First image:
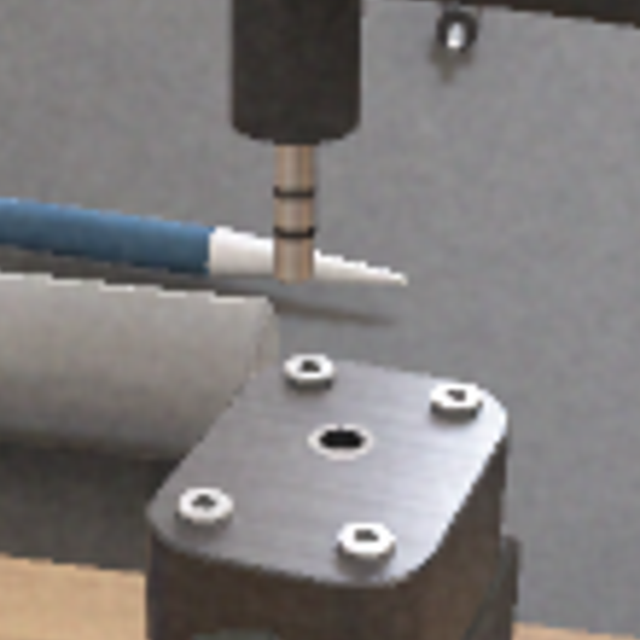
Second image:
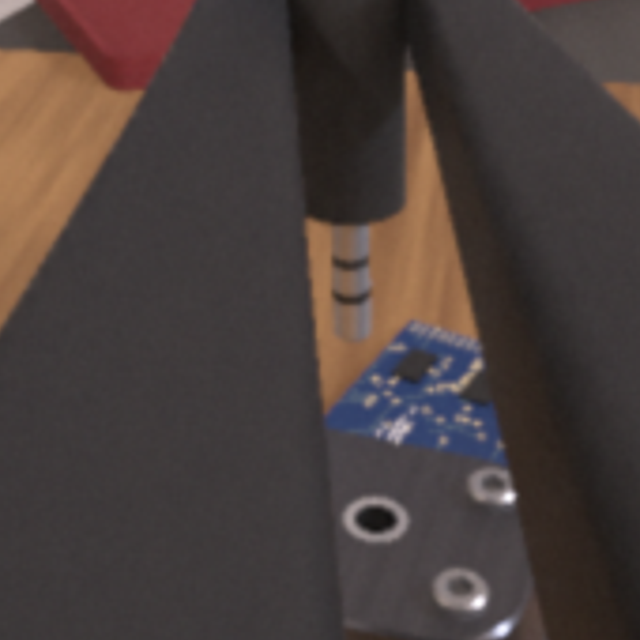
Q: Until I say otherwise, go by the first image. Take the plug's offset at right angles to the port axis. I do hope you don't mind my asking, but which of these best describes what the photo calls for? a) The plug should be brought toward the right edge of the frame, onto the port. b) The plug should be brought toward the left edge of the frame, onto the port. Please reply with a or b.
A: a
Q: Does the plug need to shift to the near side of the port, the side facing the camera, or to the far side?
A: far
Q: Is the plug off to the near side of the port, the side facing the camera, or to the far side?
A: near
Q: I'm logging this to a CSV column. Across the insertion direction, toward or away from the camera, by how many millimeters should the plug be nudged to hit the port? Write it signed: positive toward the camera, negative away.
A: -2
